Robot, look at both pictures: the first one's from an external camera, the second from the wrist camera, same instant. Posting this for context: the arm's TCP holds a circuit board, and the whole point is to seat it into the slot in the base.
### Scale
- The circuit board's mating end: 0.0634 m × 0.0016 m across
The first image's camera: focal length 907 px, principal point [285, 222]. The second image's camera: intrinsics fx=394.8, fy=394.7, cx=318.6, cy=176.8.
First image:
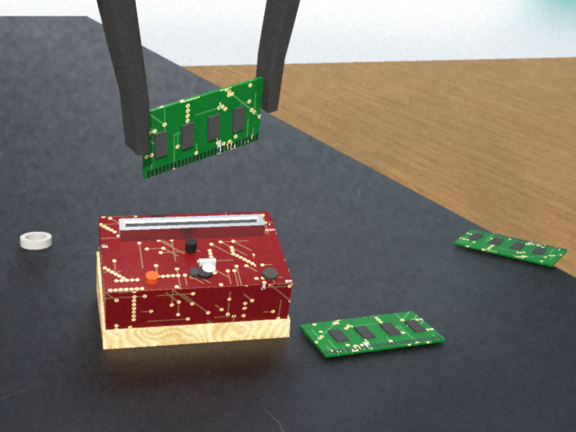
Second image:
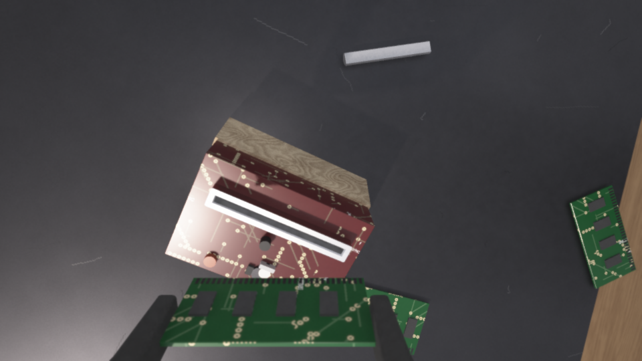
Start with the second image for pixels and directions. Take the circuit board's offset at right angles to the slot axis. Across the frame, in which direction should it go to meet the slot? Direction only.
left
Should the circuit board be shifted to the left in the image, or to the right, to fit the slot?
It should be shifted to the left.
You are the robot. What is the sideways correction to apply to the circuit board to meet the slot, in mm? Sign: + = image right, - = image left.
-1.8 mm
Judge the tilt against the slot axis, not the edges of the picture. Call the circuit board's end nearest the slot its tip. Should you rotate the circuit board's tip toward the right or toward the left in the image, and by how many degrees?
Toward the left, 2°
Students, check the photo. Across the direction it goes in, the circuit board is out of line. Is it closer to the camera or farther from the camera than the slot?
Farther
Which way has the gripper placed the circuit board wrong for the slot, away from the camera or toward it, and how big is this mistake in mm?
Away from the camera, 2.4 mm.
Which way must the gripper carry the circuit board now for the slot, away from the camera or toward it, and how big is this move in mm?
Toward the camera, 2.4 mm.
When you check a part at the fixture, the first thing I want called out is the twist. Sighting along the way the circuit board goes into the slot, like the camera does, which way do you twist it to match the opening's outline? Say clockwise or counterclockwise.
clockwise
